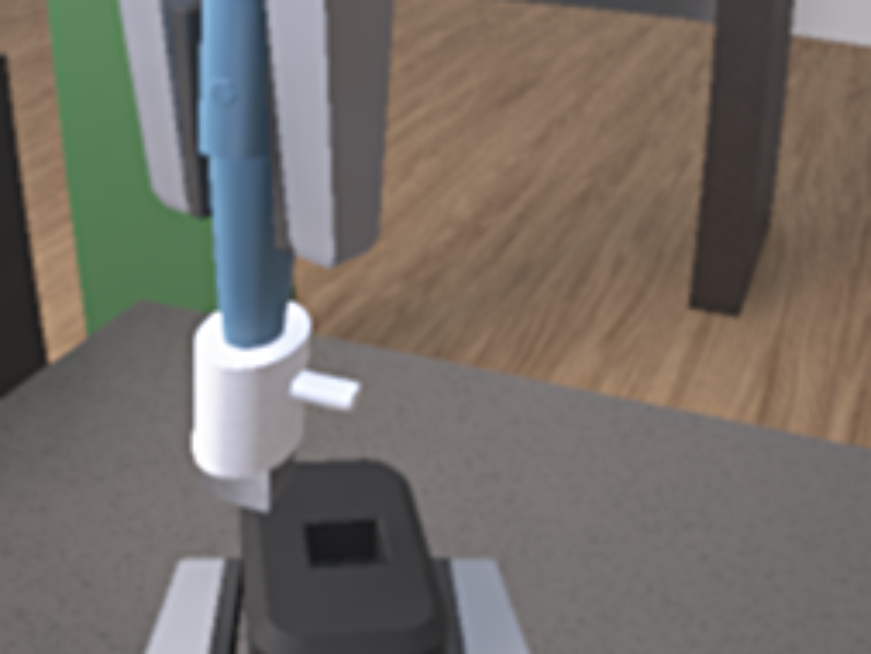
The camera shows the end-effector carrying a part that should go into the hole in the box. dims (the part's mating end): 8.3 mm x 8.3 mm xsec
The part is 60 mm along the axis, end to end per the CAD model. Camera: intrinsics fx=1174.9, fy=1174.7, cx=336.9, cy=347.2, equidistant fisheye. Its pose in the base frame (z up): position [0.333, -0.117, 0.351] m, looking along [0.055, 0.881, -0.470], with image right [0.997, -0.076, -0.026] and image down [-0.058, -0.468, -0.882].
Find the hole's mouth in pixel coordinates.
(345, 540)

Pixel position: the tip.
(248, 486)

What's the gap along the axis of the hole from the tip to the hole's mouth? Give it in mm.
9 mm

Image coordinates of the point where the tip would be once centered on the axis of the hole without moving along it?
(346, 478)

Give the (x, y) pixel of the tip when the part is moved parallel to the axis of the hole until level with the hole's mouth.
(250, 549)

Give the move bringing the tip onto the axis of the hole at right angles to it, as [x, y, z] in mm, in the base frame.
[11.8, 1.0, -0.4]

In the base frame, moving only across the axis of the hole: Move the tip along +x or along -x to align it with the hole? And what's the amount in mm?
+x, 12 mm

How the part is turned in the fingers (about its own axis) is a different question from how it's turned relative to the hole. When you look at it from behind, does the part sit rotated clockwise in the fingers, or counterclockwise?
counterclockwise

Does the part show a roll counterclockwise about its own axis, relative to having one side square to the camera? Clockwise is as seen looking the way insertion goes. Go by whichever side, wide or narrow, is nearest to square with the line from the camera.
No

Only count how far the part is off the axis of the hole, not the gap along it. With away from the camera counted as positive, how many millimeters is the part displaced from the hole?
-2 mm

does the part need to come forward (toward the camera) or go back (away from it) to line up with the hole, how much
back, 2 mm

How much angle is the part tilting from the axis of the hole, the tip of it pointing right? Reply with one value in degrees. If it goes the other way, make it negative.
-3

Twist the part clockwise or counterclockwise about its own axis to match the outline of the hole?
Counterclockwise

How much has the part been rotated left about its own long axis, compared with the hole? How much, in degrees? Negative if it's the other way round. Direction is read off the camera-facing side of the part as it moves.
+26

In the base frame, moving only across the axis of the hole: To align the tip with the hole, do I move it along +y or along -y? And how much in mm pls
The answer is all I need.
+y, 1 mm
